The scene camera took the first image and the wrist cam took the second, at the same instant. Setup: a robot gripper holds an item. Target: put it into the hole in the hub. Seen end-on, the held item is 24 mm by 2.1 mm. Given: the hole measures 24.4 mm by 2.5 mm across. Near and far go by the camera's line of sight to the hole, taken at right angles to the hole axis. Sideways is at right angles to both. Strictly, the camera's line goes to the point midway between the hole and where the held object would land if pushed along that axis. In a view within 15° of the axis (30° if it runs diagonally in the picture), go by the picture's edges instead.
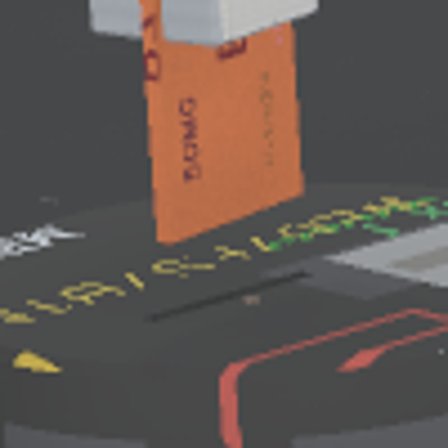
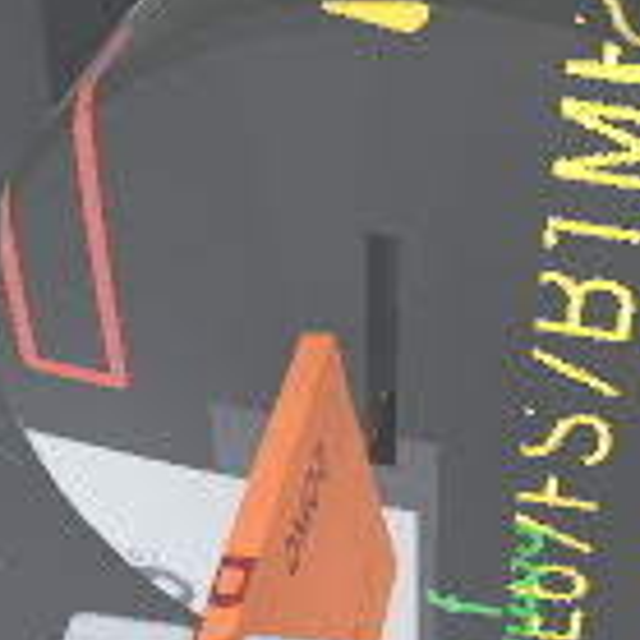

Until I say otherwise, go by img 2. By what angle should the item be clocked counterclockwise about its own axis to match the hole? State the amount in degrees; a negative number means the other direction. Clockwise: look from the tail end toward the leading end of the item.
-11
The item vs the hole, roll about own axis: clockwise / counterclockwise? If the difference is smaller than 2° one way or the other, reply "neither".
Counterclockwise
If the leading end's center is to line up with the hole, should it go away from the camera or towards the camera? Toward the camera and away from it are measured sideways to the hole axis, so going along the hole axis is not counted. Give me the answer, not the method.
Towards
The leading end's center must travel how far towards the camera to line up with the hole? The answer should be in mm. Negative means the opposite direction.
1.1
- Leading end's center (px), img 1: x=230, y=218
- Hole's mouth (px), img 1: x=228, y=296
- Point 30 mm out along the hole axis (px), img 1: x=210, y=38
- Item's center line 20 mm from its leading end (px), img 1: x=219, y=46
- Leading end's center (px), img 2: x=354, y=456
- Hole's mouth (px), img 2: x=381, y=359
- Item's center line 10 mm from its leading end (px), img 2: x=322, y=567
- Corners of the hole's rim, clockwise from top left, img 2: x=365, y=232, x=399, y=238, x=396, y=467, x=366, y=462
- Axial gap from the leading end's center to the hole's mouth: 8.9 mm
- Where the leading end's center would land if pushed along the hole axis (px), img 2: x=380, y=370
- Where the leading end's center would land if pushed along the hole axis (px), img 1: x=236, y=294
